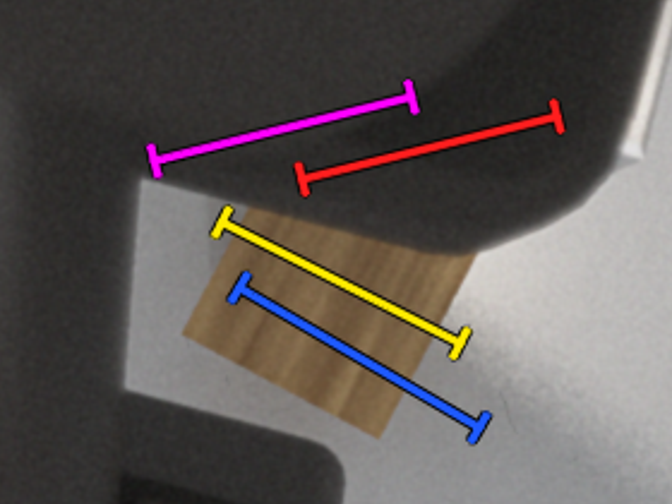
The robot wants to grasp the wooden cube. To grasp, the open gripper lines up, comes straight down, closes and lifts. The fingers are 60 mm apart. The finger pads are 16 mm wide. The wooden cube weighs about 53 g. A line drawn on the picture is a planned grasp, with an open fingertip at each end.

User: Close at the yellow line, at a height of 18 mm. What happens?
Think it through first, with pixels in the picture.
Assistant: Open fingertips: [221, 222] and [460, 343]
Way in: clear.
The fingers overlap it by 27 mm from their tips.
Width at the pads: 44 mm
Once gripped, the pads press on it head-on.
Weight: about 53 g
Center of mass: [333, 290], 2 mm horizontally from the middle of where it's gripped
The pads can hold that.
Answer: It's held firmly, and lifts cleanly.
